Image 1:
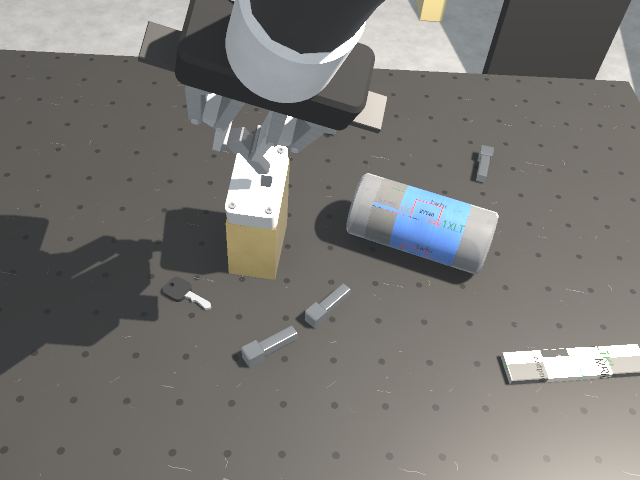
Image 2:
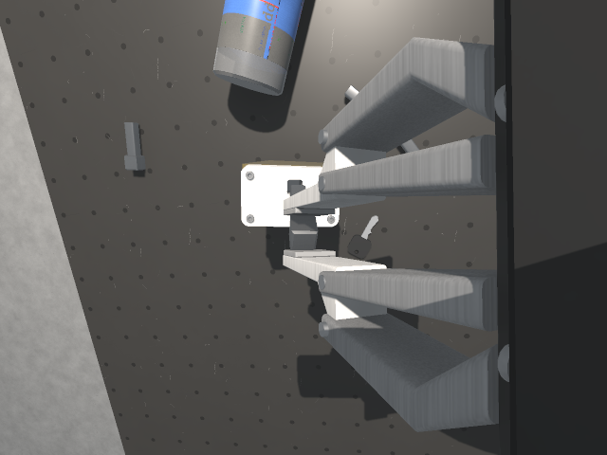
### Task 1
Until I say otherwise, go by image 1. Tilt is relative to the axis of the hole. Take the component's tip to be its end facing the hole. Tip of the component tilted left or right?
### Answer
Right
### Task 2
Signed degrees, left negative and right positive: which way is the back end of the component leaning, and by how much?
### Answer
-25°
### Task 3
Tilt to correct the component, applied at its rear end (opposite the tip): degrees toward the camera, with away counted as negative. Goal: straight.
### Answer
8°
